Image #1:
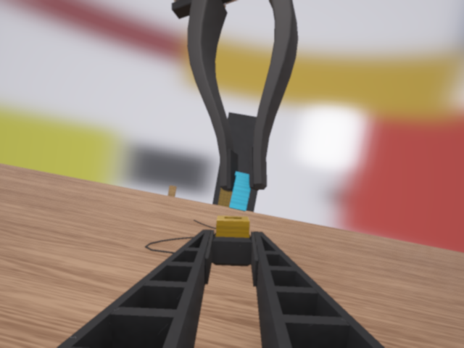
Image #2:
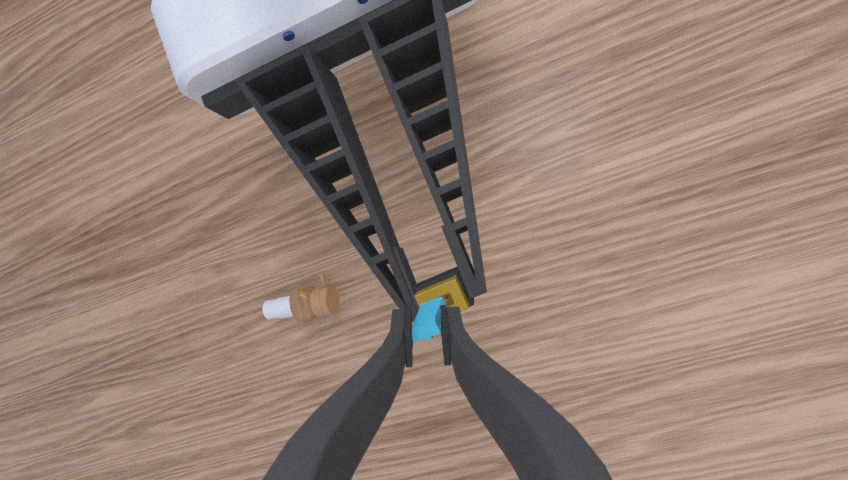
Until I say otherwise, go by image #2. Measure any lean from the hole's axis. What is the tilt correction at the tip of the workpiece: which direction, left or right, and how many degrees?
Left, 5.0°
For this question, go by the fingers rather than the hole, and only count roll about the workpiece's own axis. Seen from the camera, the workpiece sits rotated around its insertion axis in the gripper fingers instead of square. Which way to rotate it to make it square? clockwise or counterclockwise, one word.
clockwise
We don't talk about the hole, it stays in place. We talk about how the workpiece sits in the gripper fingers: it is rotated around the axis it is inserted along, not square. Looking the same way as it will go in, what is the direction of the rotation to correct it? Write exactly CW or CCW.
CW
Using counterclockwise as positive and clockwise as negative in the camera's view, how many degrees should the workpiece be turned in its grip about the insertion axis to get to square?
-24.2°
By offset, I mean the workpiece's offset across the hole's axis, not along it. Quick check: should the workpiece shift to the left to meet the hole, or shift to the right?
It should shift to the right.
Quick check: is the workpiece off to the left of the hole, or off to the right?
It's off to the left.
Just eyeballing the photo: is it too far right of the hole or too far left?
It's too far left.
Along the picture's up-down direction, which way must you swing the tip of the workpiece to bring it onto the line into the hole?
Downward
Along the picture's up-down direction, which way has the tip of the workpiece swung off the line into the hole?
Upward
